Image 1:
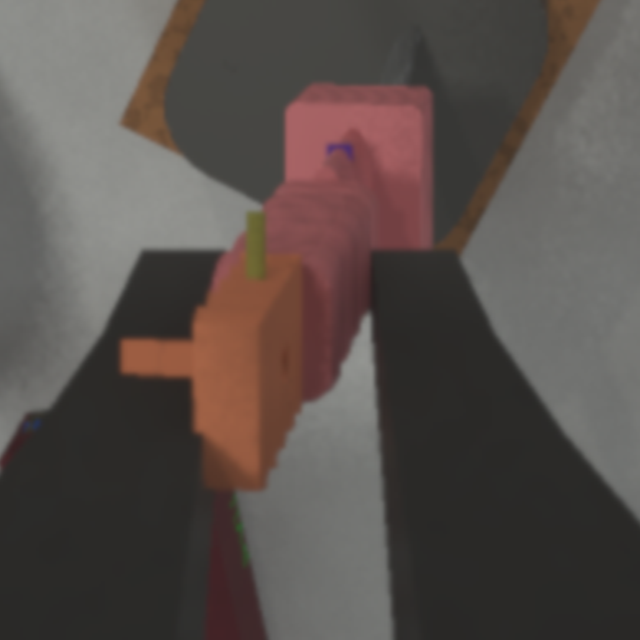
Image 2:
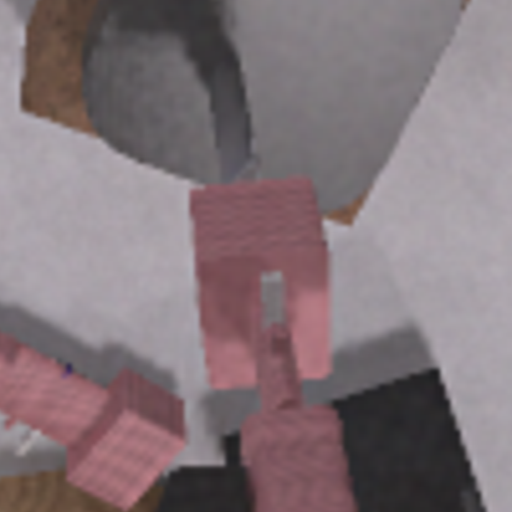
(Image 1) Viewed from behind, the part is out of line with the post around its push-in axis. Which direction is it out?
Counterclockwise

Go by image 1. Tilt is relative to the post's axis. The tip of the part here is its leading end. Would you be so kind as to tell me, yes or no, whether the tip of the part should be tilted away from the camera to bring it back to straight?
No

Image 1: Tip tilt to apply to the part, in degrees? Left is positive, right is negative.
+4°

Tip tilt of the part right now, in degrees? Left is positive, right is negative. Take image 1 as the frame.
-4°

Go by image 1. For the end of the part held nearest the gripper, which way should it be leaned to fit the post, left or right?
right
